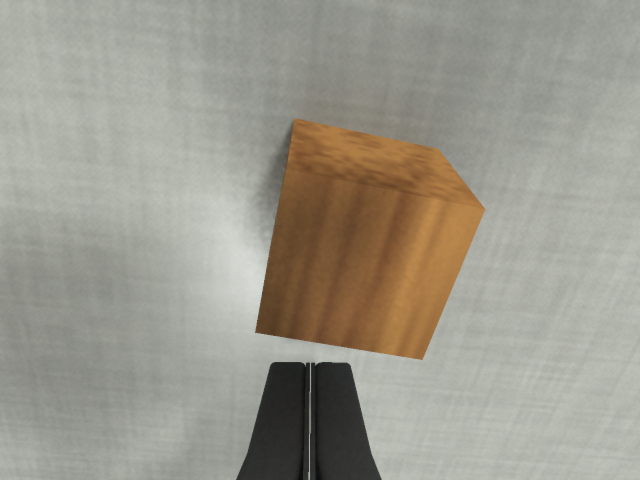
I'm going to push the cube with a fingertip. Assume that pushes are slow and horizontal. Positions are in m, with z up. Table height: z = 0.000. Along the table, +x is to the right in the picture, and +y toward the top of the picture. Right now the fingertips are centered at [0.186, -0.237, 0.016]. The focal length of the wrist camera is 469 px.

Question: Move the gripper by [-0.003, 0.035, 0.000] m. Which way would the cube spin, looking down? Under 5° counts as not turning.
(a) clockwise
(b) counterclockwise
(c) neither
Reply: a

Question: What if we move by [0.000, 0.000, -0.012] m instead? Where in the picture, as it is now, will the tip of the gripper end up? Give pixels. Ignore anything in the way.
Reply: [310, 352]

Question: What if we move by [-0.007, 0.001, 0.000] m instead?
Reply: [277, 387]
